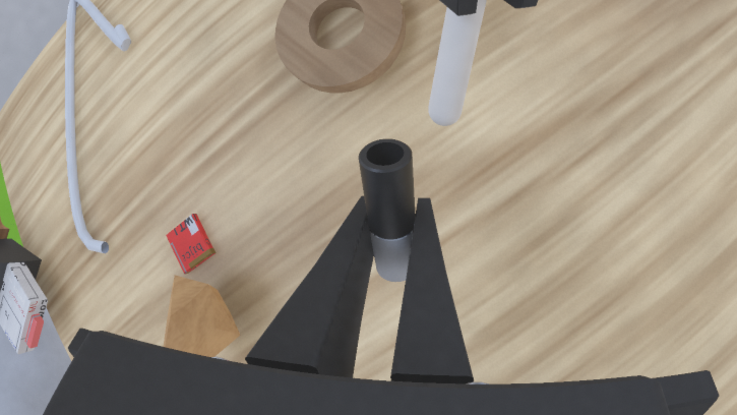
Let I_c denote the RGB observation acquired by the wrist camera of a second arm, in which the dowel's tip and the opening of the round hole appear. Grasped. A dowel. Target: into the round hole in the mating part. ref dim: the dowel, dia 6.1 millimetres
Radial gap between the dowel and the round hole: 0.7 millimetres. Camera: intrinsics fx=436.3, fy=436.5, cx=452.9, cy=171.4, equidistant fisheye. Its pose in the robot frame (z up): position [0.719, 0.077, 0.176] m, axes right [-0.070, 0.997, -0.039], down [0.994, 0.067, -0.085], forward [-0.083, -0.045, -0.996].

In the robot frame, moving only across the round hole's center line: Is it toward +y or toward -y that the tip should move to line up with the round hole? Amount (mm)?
-y, 11 mm
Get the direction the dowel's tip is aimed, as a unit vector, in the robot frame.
[0.78, -0.16, -0.61]
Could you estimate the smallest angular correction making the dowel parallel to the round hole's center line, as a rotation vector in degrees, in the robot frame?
[6, 7, 6]
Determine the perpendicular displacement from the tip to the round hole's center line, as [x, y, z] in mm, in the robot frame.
[0.1, -11.2, 0.1]
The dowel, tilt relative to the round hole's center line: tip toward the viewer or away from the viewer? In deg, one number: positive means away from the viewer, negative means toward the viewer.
-5
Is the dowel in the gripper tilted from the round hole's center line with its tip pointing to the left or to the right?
left
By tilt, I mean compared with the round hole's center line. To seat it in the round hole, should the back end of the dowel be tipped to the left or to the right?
left
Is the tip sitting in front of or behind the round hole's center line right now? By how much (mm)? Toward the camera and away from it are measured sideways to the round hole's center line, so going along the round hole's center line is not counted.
in front, 2 mm
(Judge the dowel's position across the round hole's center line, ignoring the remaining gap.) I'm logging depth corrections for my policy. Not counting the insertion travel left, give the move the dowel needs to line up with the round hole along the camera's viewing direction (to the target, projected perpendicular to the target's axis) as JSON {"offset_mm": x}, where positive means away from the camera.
{"offset_mm": 2}
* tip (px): x=442, y=123
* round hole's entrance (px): x=385, y=153
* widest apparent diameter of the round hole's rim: 38 px
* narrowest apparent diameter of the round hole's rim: 23 px
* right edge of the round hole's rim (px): x=403, y=152
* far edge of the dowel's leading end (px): x=441, y=120
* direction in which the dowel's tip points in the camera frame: [-0.19, 0.81, 0.55]
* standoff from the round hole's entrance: 8 mm
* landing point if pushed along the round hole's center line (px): x=442, y=156
